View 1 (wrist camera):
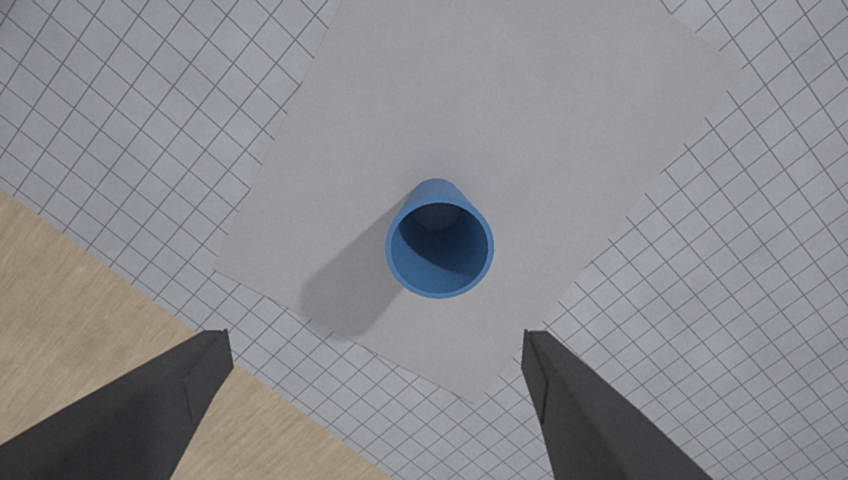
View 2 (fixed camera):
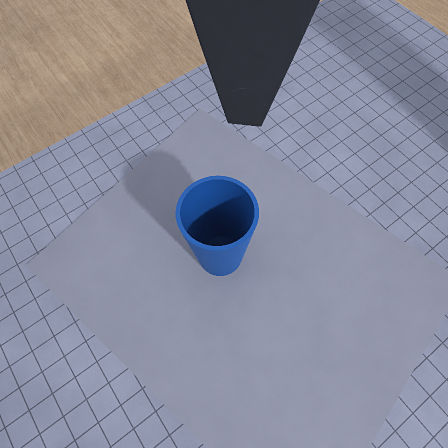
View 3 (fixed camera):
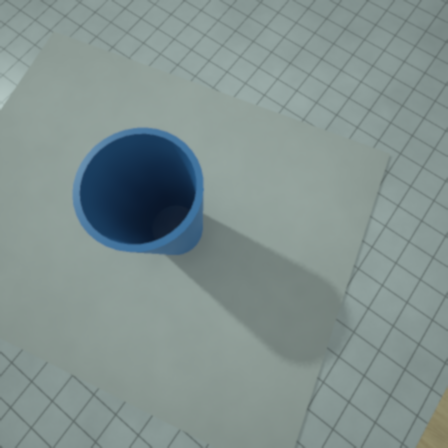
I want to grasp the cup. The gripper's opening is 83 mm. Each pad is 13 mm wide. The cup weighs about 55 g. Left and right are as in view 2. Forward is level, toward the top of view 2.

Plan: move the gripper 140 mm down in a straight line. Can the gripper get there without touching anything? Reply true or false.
false
